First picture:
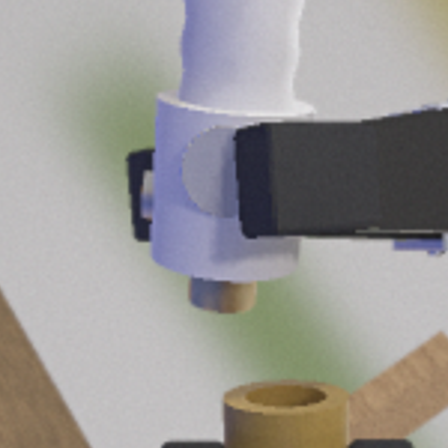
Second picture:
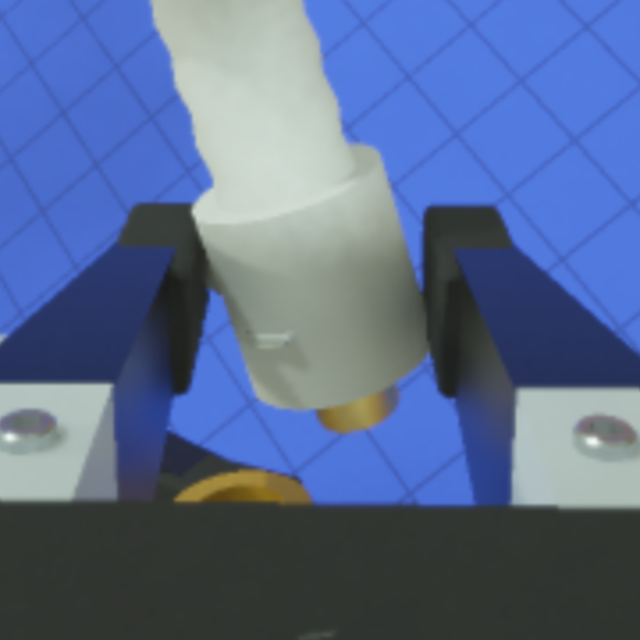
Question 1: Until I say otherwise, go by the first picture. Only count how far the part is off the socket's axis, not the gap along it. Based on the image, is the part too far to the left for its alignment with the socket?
Yes
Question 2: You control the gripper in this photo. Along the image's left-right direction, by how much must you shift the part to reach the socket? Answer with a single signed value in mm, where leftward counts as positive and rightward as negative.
-9.8 mm
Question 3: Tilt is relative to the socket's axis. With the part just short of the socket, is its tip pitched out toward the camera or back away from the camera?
Back away from the camera
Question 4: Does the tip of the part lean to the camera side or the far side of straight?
It leans to the far side, by 9.4°.
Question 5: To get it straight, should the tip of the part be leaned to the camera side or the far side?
Lean it 9.4° to the camera side.
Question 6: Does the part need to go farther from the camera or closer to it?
Closer to the camera, by 13.7 mm.
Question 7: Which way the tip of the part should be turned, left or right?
It should be turned to the right.
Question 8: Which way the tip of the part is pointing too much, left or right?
It points too much to the left.
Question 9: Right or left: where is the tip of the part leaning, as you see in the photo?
left
